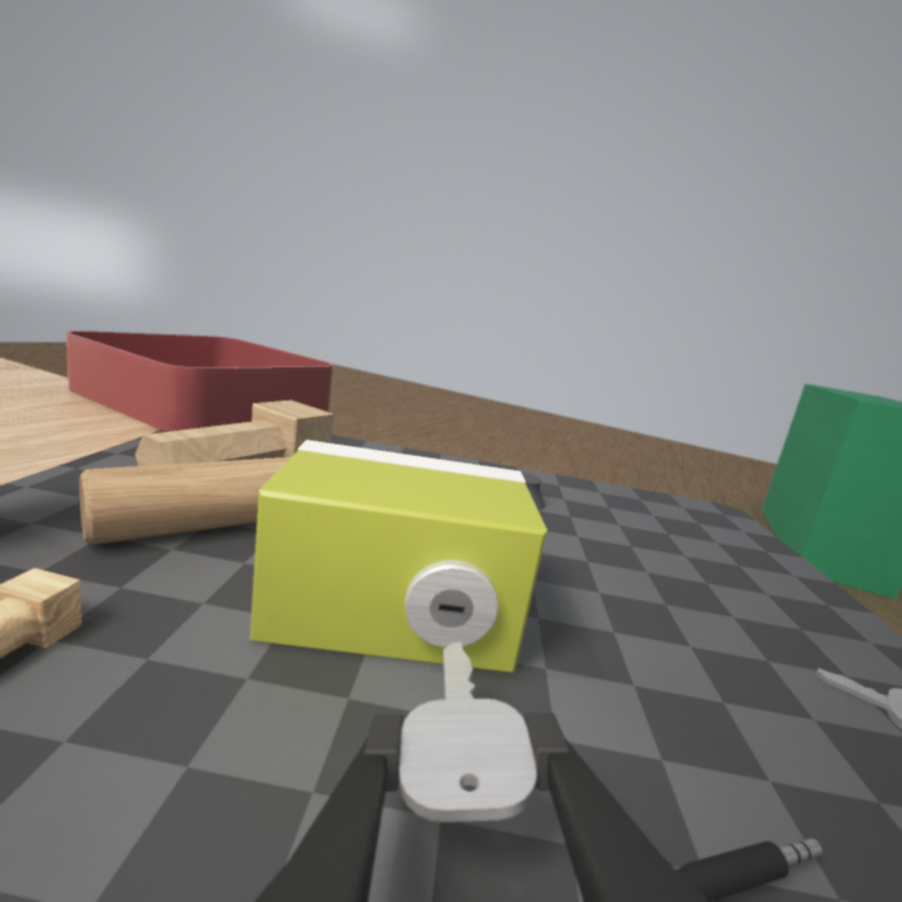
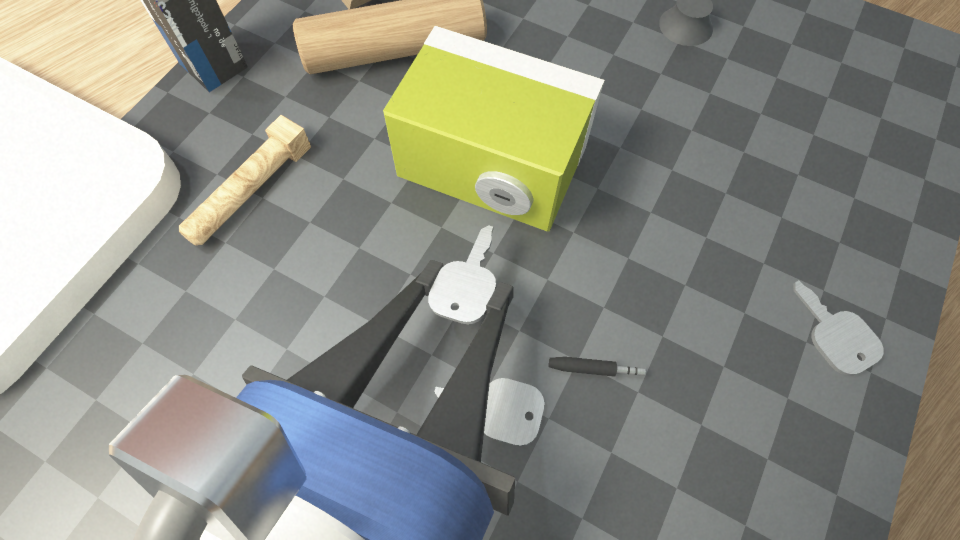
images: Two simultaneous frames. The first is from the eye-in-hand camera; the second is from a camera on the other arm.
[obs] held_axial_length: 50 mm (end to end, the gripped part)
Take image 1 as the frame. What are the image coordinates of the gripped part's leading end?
[456, 645]
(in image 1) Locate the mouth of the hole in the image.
[451, 608]
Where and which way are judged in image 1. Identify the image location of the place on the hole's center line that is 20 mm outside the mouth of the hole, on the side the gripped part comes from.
[453, 649]
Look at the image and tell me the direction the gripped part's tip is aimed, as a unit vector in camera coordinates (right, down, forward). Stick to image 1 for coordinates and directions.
[-0.04, -0.28, 0.96]
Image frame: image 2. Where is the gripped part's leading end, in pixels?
[491, 227]
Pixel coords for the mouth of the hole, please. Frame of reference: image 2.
[502, 197]
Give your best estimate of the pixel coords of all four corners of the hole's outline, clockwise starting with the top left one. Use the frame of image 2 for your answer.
[494, 193], [510, 198], [509, 201], [494, 195]
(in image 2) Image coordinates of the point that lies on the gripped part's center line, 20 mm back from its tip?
[475, 262]
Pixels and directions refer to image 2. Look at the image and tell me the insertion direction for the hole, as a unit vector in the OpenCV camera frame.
[0.39, -0.83, 0.39]
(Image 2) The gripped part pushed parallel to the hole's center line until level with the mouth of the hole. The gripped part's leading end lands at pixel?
[504, 198]
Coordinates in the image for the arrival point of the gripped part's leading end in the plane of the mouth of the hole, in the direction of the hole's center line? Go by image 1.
[455, 610]
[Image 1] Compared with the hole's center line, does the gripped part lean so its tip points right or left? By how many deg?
1° left
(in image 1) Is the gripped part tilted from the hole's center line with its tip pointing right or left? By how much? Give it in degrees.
1° left
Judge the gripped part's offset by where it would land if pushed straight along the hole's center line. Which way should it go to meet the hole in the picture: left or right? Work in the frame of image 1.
Left
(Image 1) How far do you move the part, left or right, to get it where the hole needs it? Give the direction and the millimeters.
1.1 mm left
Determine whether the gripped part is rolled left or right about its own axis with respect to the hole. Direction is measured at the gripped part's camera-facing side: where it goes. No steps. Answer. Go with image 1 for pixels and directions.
Left
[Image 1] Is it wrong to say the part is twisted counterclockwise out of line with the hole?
No
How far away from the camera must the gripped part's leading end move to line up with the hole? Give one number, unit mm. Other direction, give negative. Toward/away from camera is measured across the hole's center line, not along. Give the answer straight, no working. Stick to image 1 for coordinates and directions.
-0.8
